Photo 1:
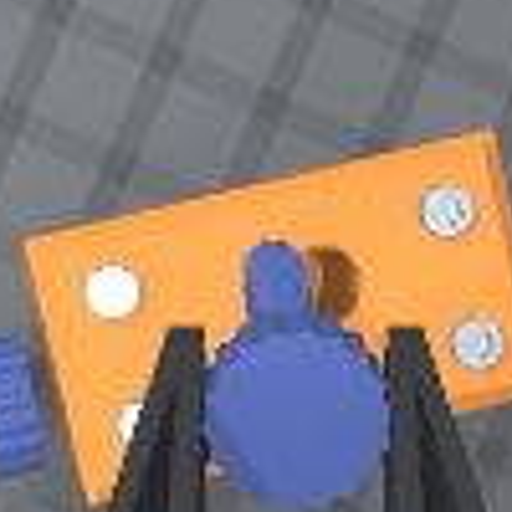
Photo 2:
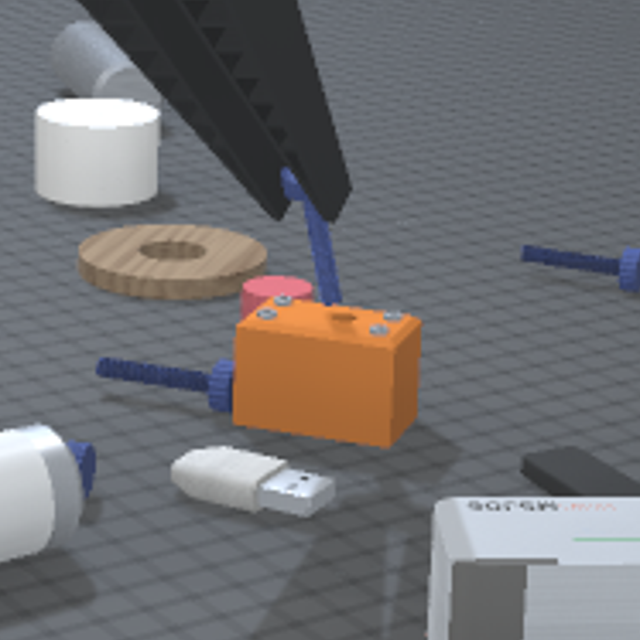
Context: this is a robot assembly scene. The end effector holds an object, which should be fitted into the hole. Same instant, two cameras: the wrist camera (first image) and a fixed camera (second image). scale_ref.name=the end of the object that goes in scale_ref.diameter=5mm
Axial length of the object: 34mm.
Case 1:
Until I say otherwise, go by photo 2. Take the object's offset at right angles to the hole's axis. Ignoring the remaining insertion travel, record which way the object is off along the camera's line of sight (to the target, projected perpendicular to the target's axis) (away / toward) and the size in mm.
Away, 3.4 mm
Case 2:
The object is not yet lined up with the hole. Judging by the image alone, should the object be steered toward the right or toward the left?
Toward the right
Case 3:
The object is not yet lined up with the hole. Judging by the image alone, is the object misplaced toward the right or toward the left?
Toward the left
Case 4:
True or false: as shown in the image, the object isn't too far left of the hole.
False
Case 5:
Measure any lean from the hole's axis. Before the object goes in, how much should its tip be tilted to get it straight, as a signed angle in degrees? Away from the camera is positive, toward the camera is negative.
-11°
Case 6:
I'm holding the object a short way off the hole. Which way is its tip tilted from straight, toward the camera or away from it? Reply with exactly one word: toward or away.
away
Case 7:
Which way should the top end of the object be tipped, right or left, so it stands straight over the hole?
It should be tipped right.
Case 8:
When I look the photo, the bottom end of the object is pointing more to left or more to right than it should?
right
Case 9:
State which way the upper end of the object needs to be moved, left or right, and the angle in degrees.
Right, 12 degrees
